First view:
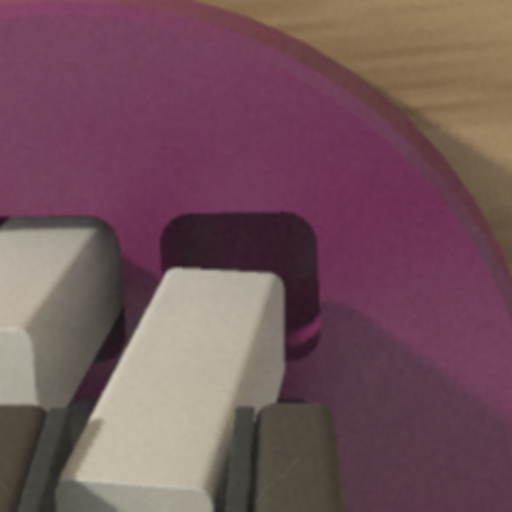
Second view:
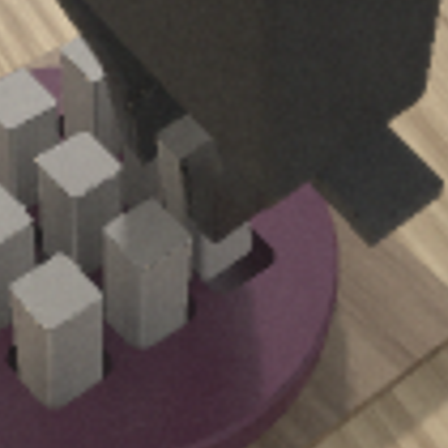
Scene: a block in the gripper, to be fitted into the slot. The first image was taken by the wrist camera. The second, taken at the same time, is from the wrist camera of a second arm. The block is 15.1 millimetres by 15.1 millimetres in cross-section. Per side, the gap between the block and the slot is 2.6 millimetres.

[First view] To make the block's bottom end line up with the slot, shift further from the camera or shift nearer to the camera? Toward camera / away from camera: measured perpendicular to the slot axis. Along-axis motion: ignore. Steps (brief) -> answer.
The first view: tip at x=224, y=324, slot at x=240, y=287
The second view: tip at x=211, y=246, slot at x=225, y=251
Let g be the gap along the axis, d the offset away from the first view's camera, and s the offset to the right in the first view
s ≈ -0.4 mm
In the first view it looks 4.9 mm out along the axis: 0.4 g + 0.92 d = 4.9
In the second view it looks 1.0 mm out along the axis: 0.59 g - 0.35 d - 0.73 s = 1.0
Solving: g = 3.5 mm, d = 3.8 mm
=> nearer
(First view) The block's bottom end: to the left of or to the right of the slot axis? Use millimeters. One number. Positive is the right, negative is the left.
-0.4
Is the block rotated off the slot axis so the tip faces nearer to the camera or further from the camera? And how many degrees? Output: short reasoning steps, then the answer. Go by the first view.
If it were straight, the block would be seen about 25° from end-on
It's seen about 32° from end-on
Its tail end leans 32 - 25 = 7° further from the camera, so its tip points nearer to the camera
=> nearer, 7°
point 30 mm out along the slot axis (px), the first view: x=203, y=400
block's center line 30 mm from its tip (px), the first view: x=166, y=474
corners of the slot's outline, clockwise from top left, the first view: x=157, y=213, x=316, y=210, x=322, y=361, x=167, y=362
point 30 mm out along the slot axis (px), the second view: x=234, y=175
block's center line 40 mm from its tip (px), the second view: x=200, y=142
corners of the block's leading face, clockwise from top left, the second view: x=168, y=242, x=216, y=211, x=254, y=249, x=205, y=282
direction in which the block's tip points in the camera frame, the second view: [0.08, 0.58, 0.81]
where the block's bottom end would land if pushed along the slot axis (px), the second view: x=210, y=254
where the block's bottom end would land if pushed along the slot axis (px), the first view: x=228, y=313
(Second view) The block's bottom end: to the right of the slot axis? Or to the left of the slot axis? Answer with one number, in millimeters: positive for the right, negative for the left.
-3.6
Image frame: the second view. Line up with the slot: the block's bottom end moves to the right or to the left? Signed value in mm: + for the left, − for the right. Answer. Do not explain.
-3.6
